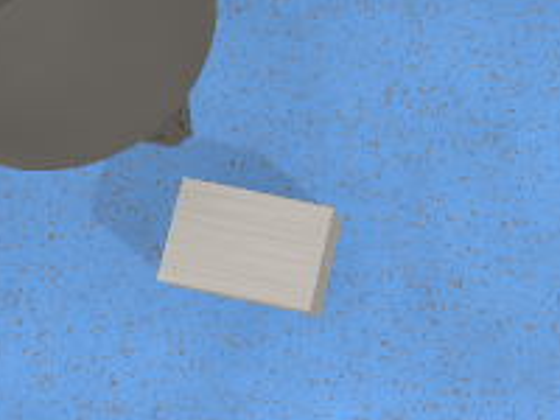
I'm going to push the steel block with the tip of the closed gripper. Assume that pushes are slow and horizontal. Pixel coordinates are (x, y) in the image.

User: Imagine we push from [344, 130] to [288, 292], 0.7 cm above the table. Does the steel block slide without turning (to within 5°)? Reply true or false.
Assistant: false
